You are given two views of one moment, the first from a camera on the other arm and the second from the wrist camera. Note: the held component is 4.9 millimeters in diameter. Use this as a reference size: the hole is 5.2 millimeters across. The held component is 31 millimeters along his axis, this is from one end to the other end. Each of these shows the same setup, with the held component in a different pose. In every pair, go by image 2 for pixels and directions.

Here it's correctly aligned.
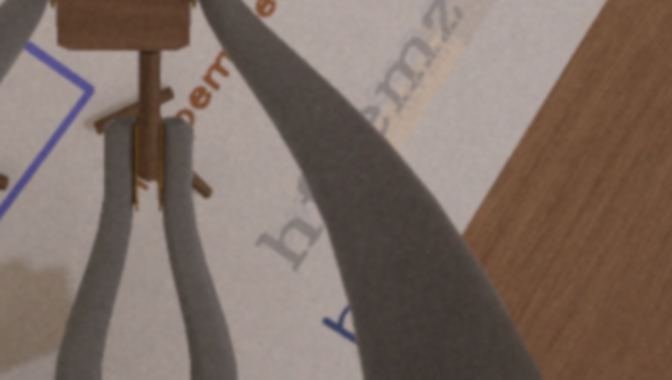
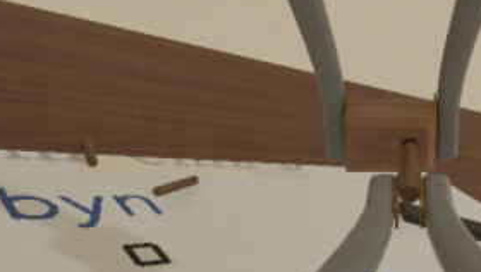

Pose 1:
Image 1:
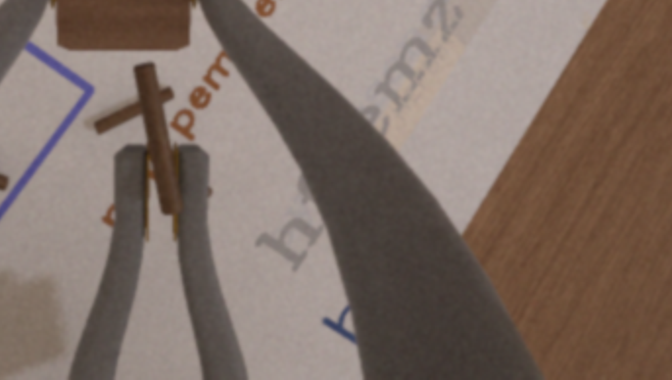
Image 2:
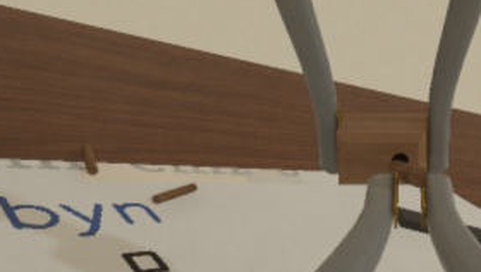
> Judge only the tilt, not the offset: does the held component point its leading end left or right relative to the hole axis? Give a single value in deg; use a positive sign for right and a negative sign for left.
-10
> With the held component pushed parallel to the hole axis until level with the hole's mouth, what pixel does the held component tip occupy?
[395, 161]
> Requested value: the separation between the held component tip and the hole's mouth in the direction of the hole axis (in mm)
6.0 mm

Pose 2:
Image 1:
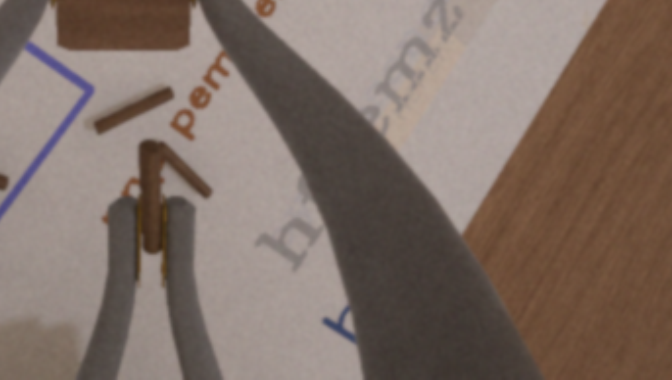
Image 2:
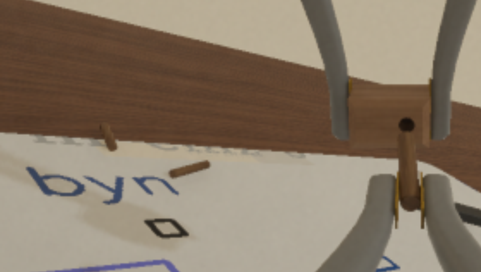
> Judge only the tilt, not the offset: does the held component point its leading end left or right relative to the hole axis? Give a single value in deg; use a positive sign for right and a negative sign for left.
-3
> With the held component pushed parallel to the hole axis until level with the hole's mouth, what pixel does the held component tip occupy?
[406, 115]
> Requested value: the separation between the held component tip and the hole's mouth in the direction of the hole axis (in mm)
23.5 mm

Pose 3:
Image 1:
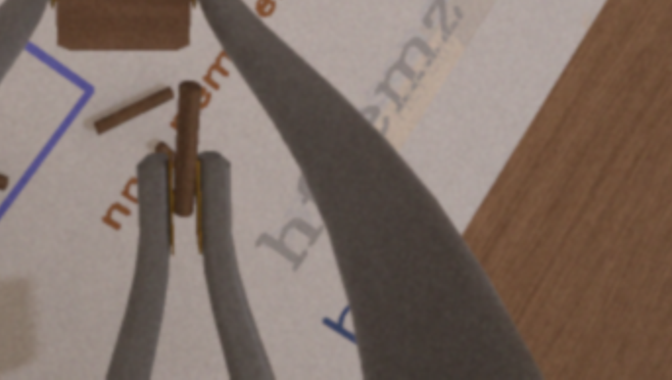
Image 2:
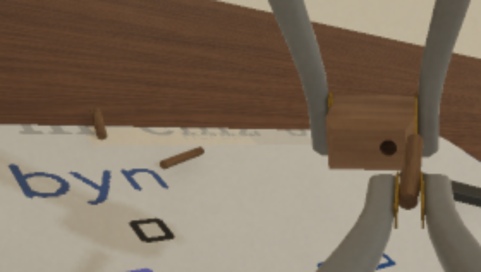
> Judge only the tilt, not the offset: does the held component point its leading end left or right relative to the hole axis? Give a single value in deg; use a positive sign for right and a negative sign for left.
1
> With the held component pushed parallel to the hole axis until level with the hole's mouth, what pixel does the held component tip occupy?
[415, 130]
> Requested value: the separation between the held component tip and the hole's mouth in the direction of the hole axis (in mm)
7.6 mm
